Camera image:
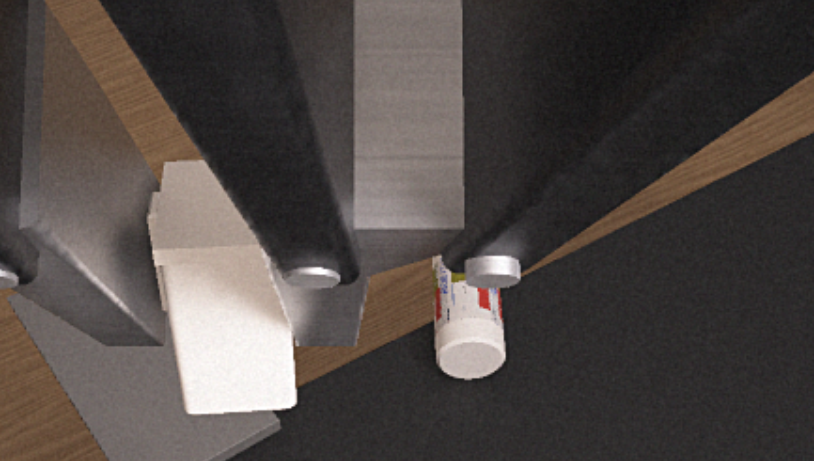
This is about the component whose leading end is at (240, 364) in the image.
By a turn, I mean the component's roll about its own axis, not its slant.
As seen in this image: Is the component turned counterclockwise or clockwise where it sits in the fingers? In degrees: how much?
6° counterclockwise

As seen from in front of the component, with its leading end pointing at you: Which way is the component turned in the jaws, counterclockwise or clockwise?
Clockwise

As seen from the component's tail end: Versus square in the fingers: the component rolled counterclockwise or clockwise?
Counterclockwise
